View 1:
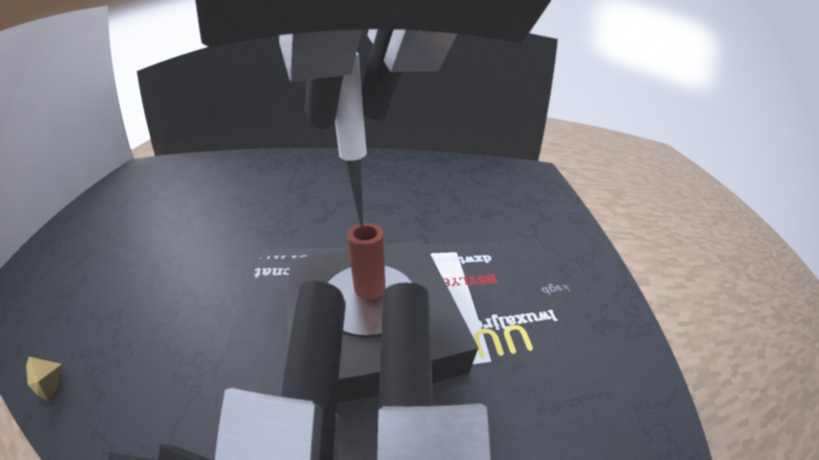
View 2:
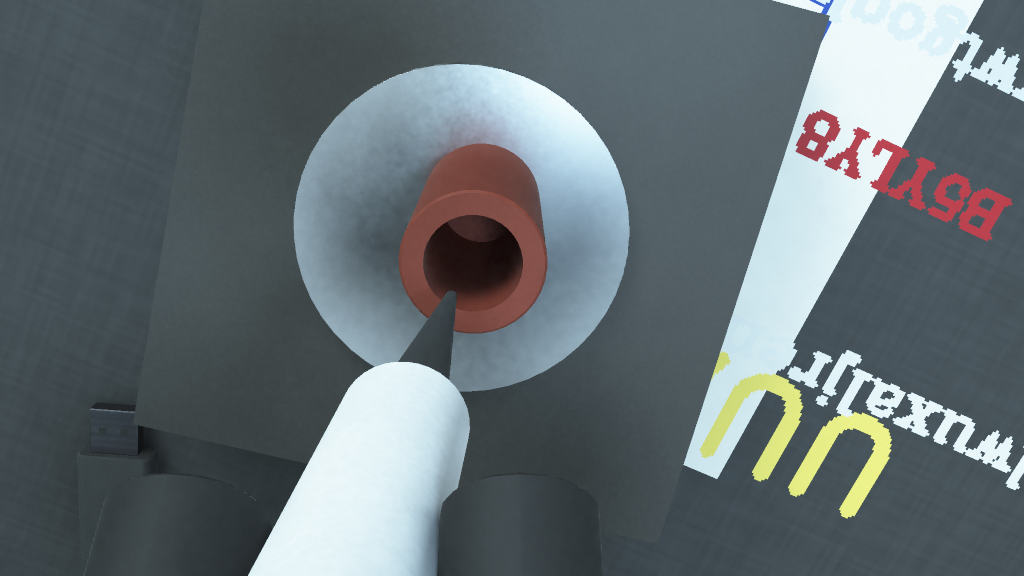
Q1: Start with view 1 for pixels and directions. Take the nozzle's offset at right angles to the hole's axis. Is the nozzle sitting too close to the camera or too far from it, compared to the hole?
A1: Too close
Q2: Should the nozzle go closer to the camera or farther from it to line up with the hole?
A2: Farther
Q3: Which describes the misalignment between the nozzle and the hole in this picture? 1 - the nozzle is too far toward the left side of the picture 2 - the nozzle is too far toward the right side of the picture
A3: 1
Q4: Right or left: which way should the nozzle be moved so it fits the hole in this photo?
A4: right
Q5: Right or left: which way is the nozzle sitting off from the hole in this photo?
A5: left
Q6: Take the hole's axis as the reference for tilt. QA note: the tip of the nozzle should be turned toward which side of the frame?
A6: Left
